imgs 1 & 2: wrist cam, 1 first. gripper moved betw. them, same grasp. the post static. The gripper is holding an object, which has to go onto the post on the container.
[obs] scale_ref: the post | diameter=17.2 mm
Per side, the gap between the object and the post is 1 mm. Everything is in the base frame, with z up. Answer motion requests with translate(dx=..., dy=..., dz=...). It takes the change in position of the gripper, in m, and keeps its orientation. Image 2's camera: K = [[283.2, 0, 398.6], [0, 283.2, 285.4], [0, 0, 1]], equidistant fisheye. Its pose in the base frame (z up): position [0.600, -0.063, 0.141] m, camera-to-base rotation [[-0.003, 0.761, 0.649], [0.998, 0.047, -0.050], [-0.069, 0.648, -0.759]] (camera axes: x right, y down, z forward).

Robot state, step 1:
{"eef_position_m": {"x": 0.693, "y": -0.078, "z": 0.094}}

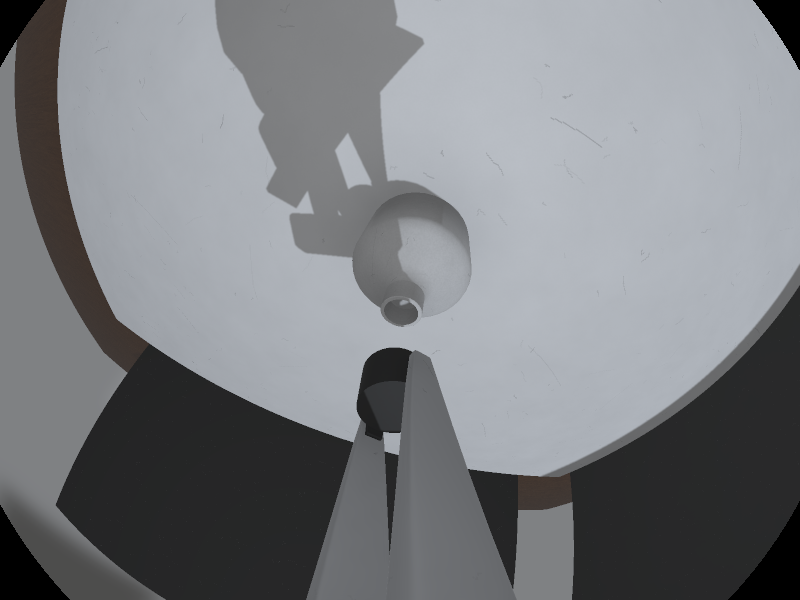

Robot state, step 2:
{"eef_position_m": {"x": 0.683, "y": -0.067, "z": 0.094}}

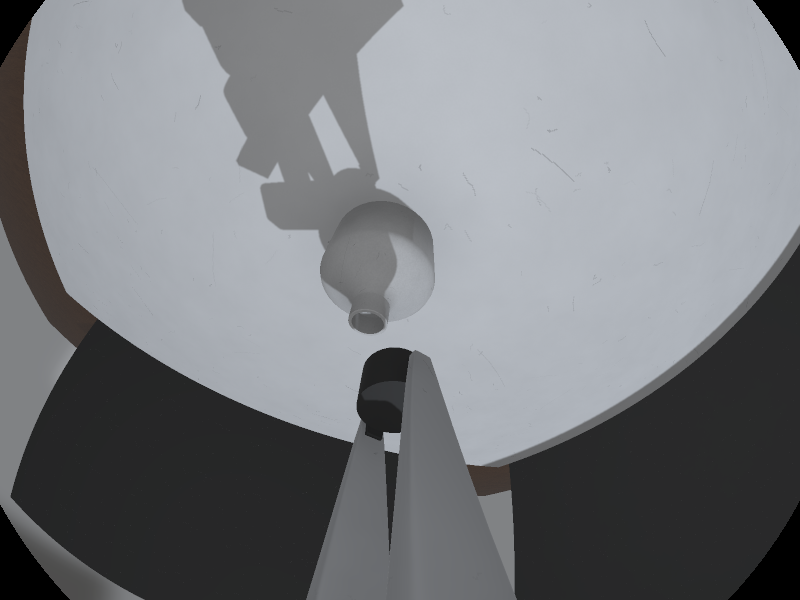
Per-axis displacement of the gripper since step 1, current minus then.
{"x": -0.010, "y": 0.011, "z": 0.000}
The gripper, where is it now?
{"x": 0.683, "y": -0.067, "z": 0.094}
